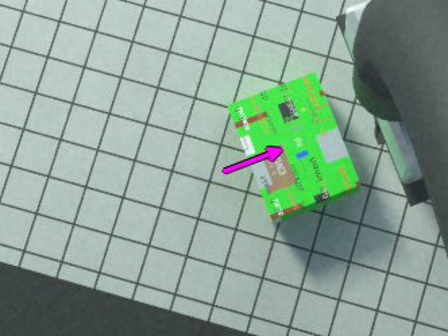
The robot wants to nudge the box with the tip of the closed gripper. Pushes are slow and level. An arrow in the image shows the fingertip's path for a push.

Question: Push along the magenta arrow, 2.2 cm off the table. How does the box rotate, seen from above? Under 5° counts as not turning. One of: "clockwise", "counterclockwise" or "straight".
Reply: straight
